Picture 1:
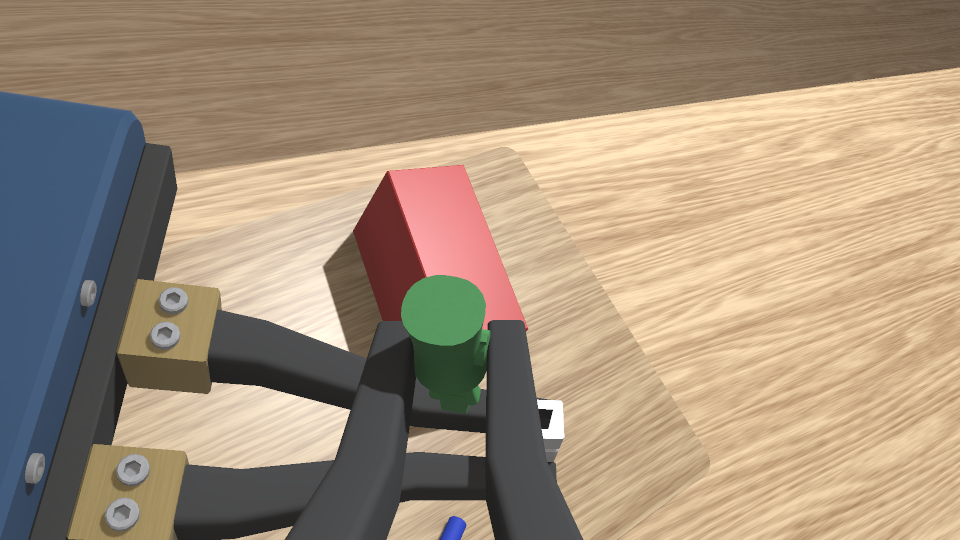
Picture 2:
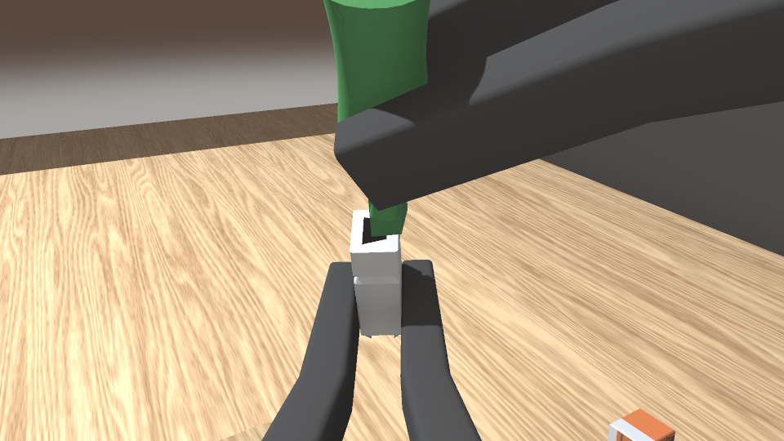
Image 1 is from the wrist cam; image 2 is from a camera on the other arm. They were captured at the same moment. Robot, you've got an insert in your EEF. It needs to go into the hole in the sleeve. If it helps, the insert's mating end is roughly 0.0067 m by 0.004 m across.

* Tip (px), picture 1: [456, 402]
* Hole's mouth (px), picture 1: [536, 418]
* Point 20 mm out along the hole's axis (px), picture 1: [549, 377]
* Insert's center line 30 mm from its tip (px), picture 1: [445, 326]
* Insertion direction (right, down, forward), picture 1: [-0.06, 0.53, 0.85]
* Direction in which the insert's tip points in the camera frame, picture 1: [0.02, 0.51, 0.86]
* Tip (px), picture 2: [390, 221]
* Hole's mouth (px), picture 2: [374, 230]
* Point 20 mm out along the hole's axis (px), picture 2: [365, 134]
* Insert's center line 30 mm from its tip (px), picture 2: [379, 26]
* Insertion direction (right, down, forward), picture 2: [0.05, 0.75, 0.66]
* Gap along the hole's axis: 0.017 m
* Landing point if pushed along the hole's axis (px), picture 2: [396, 301]
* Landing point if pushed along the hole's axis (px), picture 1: [453, 435]
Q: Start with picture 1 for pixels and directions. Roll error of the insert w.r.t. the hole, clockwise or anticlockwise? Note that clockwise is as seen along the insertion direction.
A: Clockwise
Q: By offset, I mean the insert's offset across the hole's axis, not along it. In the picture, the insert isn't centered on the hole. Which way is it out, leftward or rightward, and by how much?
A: Leftward, 15 mm
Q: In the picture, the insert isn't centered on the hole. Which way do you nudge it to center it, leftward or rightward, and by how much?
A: Rightward, 15 mm
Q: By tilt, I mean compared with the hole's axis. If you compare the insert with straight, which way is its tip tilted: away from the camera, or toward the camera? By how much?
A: Away from the camera, 2 degrees
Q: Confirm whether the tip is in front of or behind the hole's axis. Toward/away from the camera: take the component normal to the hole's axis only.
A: In front
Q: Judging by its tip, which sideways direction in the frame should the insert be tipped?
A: Left
